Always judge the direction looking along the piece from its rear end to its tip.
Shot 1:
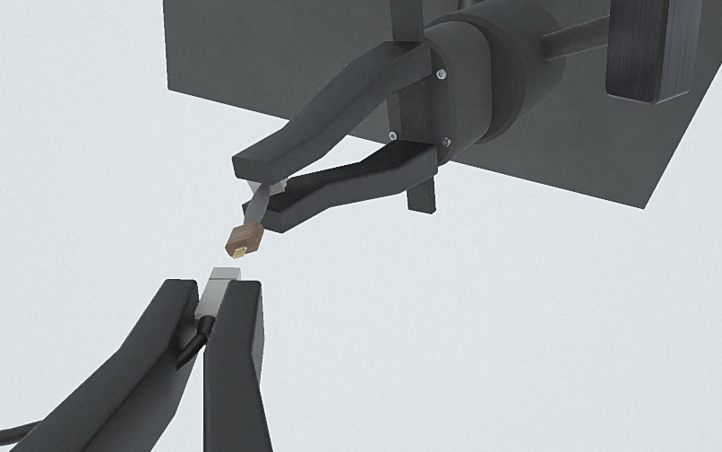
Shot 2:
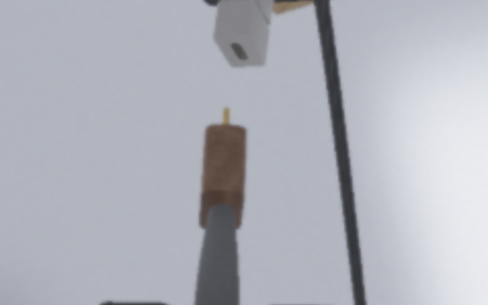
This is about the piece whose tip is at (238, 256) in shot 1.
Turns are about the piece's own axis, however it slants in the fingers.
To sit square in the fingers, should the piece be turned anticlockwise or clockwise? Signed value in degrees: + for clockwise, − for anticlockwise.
-14
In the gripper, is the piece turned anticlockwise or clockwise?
Clockwise
